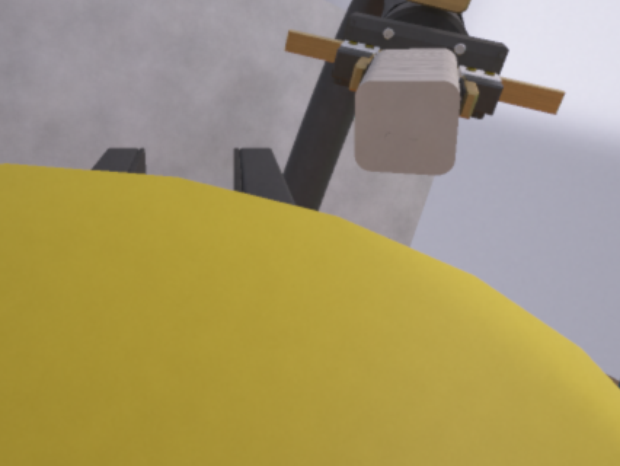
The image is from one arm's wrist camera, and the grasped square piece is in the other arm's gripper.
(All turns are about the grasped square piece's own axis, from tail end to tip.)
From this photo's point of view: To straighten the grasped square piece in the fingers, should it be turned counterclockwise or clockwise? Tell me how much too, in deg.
clockwise, 14°
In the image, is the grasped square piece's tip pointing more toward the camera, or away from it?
toward
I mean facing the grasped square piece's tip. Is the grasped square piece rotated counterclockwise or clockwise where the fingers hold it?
counterclockwise
